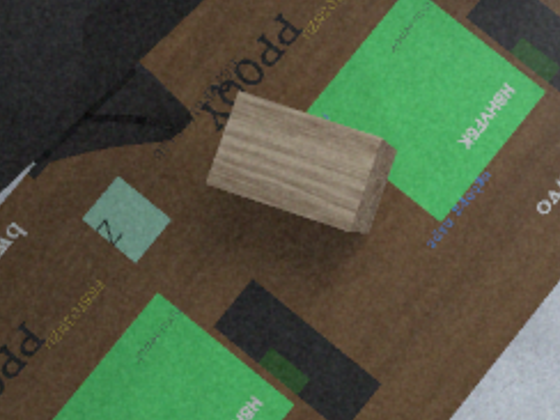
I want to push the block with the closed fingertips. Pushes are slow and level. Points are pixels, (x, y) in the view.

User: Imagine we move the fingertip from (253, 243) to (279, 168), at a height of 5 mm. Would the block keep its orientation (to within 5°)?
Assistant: No
